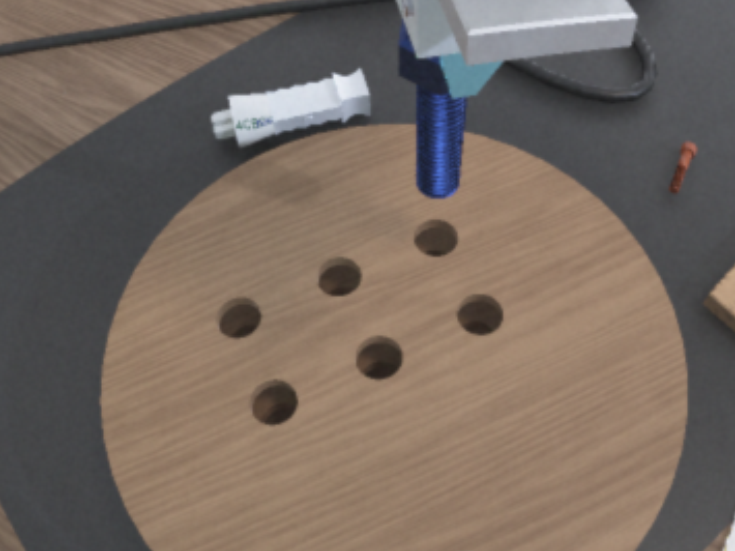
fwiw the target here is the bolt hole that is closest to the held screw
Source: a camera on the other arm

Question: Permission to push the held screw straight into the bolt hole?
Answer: Yes. It's lined up and straight, so push it straight in.
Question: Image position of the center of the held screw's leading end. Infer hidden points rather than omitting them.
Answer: [437, 182]
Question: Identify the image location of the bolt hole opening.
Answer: [436, 237]
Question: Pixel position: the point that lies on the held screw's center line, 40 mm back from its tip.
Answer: [442, 76]
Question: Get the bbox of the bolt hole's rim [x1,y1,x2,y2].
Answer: [413, 219, 458, 256]
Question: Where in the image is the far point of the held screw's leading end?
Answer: [438, 165]
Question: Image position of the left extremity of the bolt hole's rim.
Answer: [413, 236]
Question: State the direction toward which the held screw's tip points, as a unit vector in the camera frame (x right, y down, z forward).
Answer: [-0.02, 0.46, 0.89]
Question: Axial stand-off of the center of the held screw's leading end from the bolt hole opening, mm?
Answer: 27.2 mm
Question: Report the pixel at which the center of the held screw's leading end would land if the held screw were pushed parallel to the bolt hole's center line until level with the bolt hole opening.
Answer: [435, 238]
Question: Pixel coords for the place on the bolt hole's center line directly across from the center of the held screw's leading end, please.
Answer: [438, 181]
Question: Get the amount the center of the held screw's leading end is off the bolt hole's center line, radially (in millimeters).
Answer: 0.3 mm
